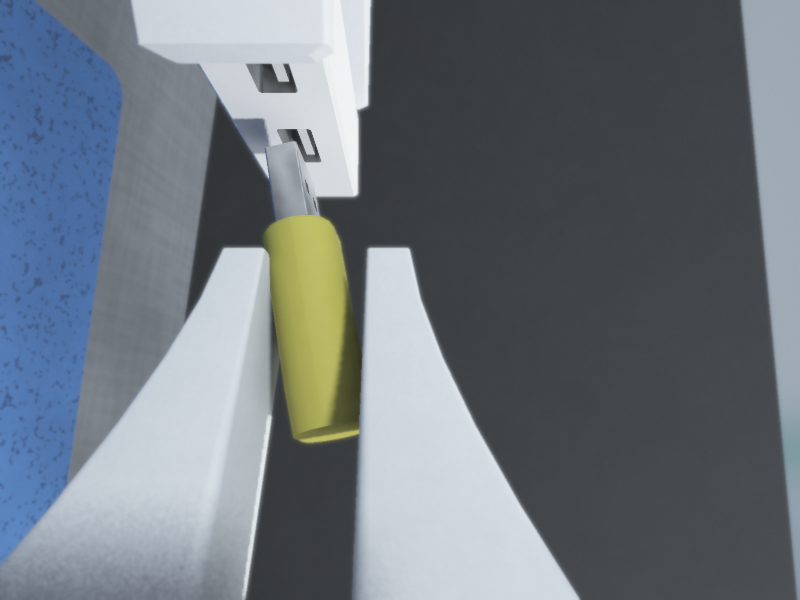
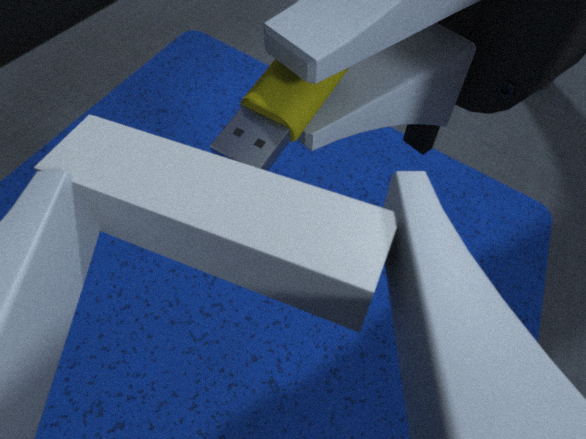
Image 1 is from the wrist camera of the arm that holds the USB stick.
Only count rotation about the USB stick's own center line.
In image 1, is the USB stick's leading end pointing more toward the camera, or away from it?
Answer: away
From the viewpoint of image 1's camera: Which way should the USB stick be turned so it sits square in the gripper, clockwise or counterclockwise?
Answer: clockwise
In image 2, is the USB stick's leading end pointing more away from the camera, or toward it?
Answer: toward
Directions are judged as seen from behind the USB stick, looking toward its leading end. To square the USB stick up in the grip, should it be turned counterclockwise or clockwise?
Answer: clockwise
